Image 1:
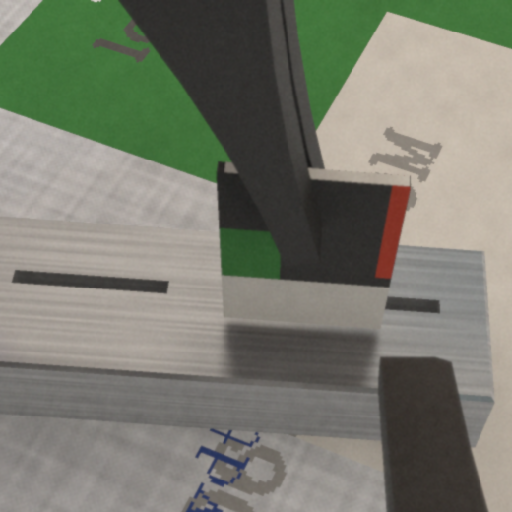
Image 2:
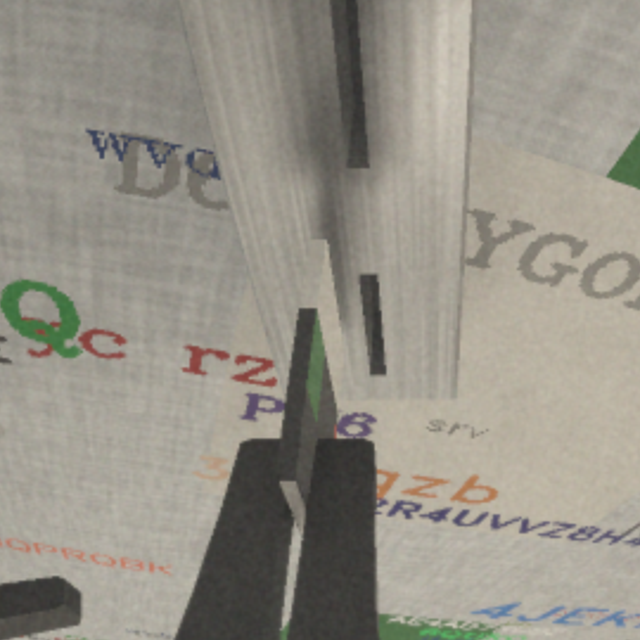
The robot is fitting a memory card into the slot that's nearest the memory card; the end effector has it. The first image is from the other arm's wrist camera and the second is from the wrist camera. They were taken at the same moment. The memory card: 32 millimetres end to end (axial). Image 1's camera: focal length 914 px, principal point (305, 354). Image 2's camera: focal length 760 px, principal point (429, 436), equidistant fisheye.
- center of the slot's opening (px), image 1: (362, 301)
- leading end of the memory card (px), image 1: (302, 318)
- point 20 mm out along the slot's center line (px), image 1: (377, 216)
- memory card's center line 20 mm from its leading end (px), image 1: (309, 235)
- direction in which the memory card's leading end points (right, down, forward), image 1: [-0.05, 0.52, 0.85]
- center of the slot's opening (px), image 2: (373, 329)
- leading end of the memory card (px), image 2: (328, 299)
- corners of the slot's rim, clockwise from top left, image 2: (358, 274), (378, 274), (386, 375), (370, 375)
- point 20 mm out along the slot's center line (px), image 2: (368, 451)
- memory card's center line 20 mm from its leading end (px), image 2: (313, 429)
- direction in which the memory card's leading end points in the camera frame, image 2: [0.02, -0.88, 0.48]
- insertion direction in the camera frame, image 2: [0.00, -0.88, 0.48]
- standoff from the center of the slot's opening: 1.9 mm
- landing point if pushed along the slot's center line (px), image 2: (329, 288)
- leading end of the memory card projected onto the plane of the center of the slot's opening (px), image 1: (301, 325)
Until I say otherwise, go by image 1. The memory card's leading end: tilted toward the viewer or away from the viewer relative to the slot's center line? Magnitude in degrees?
1.3 deg away
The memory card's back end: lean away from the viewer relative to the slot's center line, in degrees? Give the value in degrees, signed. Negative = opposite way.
-1.3
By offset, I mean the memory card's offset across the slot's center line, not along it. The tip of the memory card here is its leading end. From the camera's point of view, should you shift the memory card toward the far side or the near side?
The far side
